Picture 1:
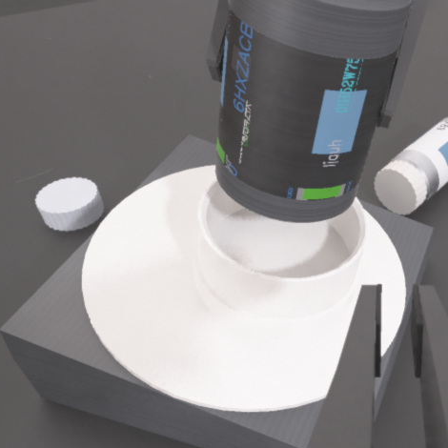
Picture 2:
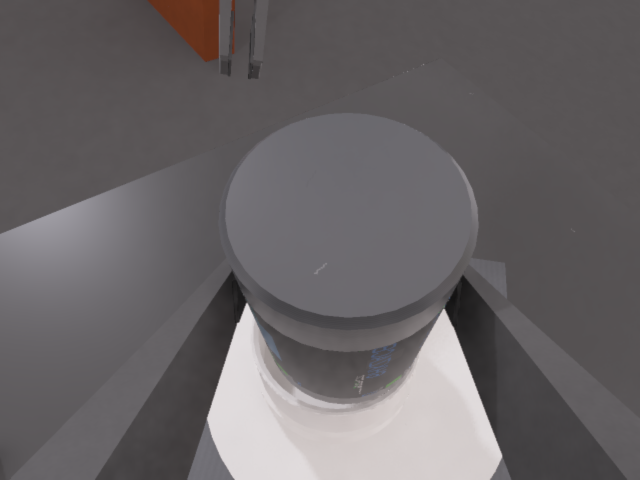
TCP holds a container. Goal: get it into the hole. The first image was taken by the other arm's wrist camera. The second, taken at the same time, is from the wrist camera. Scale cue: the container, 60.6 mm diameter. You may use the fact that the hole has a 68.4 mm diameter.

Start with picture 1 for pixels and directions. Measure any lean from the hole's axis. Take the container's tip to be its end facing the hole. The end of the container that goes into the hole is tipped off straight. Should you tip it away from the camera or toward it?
away
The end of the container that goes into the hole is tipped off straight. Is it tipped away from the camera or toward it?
toward
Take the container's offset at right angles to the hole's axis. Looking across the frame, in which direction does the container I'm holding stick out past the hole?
To the left.
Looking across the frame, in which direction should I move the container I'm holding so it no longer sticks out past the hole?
To the right.
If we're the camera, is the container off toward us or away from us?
away from us
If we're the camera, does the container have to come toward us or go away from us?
toward us
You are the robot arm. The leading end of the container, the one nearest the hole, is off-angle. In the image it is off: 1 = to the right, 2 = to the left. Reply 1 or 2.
2
